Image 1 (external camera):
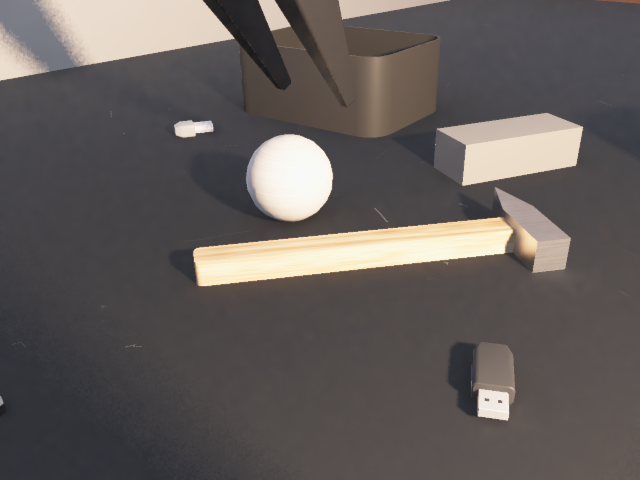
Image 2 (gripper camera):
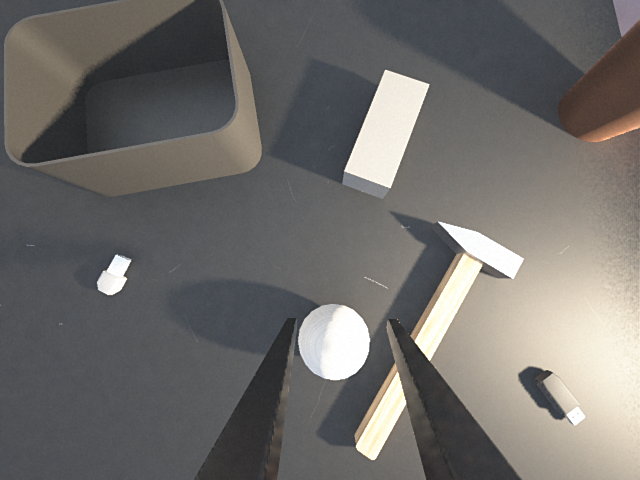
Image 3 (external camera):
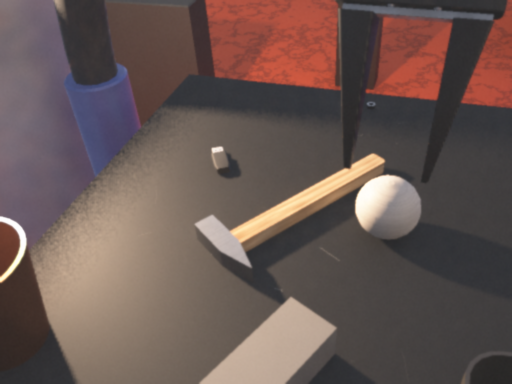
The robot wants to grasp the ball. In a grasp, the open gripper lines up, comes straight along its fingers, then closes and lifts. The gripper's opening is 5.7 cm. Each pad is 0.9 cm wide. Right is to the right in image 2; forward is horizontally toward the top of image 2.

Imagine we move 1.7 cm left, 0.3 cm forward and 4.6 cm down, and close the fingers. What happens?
A finger hits the ball on the way in.

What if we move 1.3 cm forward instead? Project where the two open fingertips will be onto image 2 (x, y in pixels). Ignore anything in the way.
(297, 300) and (386, 301)

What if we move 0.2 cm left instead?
(294, 322) and (384, 323)
